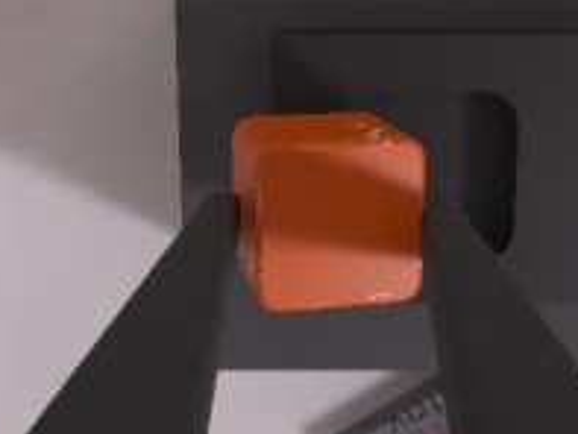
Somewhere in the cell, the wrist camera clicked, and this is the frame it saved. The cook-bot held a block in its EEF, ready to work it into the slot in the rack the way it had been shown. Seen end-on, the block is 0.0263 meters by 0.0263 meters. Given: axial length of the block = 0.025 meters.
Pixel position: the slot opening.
[428, 178]
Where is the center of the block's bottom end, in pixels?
[307, 187]
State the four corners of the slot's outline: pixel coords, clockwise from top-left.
[341, 91], [519, 91], [512, 262], [341, 262]
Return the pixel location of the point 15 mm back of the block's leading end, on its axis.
[327, 209]
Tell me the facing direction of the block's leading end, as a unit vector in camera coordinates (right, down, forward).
[-0.23, -0.23, 0.95]
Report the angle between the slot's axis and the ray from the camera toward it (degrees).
14
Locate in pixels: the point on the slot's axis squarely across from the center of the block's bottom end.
[432, 185]
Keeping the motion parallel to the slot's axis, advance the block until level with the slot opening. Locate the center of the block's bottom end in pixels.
[308, 180]
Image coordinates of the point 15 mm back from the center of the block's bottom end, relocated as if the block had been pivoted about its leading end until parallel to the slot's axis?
[305, 208]
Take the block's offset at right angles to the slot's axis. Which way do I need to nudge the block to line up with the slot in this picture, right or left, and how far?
Right, 21.8 mm
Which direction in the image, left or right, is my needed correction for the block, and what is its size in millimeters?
Right, 21.8 mm
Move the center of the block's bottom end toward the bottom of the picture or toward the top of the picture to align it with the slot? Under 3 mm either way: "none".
none
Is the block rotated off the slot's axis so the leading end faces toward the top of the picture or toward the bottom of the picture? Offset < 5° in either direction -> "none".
none
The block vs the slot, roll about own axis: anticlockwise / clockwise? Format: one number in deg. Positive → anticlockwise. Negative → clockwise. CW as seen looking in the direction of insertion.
0
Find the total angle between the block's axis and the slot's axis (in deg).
13
